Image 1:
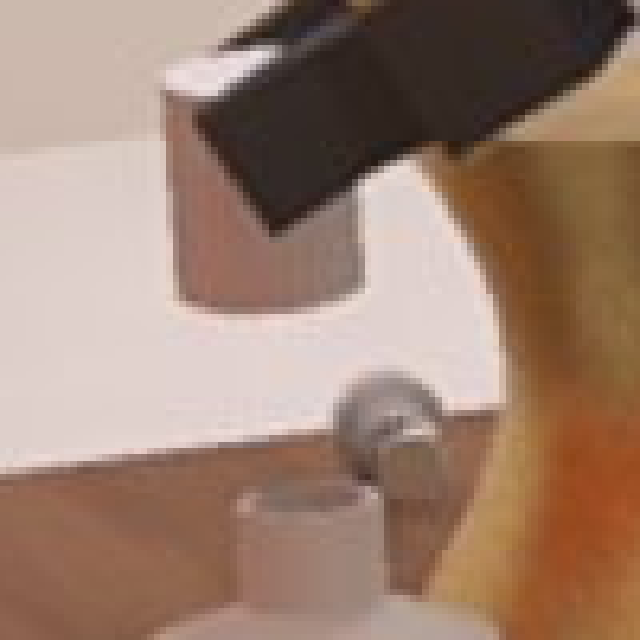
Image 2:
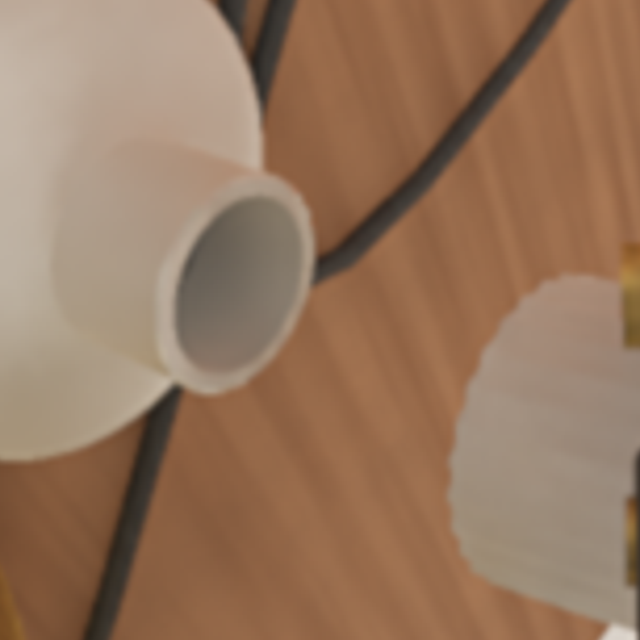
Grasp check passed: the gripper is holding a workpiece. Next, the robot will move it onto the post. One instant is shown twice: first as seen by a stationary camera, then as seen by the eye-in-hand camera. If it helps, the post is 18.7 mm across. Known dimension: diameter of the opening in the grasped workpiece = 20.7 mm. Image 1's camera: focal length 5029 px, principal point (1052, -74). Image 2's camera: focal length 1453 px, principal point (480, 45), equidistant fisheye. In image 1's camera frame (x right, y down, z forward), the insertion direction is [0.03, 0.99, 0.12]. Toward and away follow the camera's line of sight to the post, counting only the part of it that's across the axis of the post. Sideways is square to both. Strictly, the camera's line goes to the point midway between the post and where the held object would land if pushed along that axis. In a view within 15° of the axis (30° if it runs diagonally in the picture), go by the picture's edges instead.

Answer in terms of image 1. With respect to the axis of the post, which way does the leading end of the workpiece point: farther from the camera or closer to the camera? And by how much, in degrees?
6° farther
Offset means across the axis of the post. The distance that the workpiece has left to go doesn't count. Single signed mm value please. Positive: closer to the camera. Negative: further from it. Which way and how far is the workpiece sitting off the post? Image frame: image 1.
-5.5
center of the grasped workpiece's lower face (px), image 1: (270, 287)
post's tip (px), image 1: (308, 499)
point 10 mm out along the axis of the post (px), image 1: (304, 423)
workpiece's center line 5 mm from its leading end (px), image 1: (268, 250)
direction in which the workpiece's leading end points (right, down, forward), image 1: [0.03, 0.97, 0.23]
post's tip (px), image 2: (241, 286)
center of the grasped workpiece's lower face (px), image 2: (545, 431)
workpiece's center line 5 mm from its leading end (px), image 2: (602, 447)
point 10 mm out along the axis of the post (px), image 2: (335, 325)
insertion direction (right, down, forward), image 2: [-0.82, -0.20, 0.54]
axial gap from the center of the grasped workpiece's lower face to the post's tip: 26.9 mm
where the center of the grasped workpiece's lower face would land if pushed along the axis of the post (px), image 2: (276, 321)
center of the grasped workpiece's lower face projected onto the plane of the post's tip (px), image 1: (281, 491)
